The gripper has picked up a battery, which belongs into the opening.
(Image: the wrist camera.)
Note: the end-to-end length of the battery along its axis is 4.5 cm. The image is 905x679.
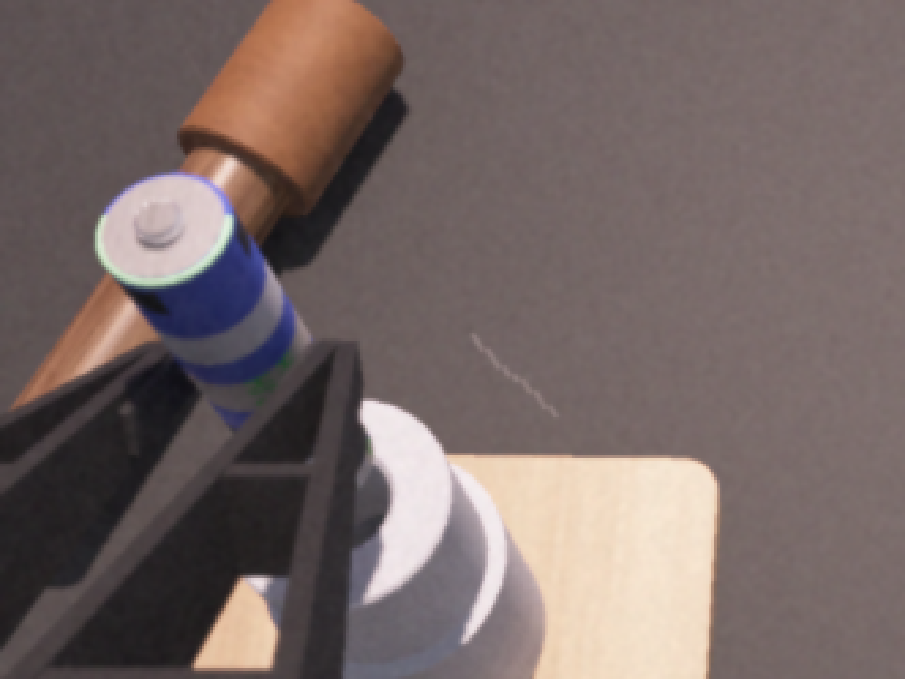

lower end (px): [323, 461]
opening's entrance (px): [336, 501]
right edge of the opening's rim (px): [389, 501]
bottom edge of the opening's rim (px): [328, 552]
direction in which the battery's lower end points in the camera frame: [0.00, 0.49, 0.87]
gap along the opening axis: 11.5 mm
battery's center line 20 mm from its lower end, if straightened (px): [259, 377]
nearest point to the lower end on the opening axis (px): [304, 461]
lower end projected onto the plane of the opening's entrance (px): [354, 501]
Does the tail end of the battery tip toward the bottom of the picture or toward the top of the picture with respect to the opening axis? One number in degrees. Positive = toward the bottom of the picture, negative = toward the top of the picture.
-3
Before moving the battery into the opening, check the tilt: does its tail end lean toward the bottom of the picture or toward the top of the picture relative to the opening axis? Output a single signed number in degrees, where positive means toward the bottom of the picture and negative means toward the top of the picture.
-3
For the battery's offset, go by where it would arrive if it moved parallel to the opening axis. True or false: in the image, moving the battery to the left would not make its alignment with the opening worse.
True
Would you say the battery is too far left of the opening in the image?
No
